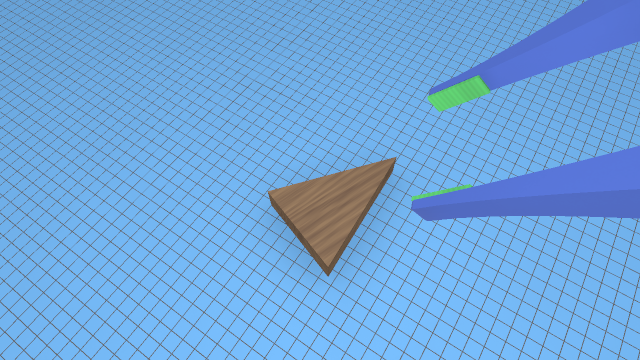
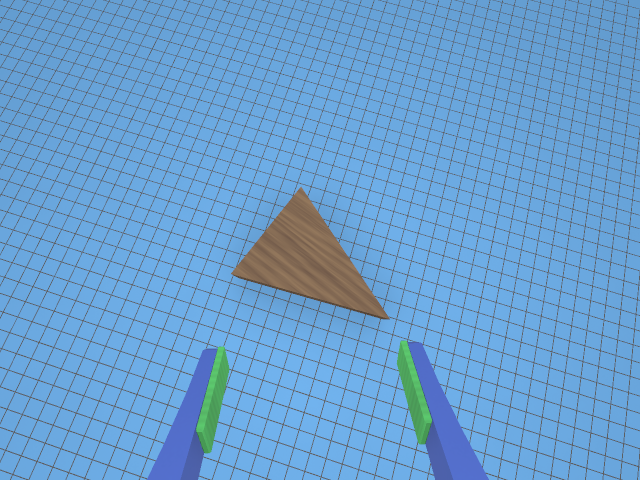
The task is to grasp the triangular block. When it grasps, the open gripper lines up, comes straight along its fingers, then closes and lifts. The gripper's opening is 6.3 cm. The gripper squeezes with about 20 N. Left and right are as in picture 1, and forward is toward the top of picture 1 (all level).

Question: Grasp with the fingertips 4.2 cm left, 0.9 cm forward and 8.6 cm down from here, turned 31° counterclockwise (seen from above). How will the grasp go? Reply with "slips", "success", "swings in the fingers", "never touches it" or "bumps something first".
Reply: success
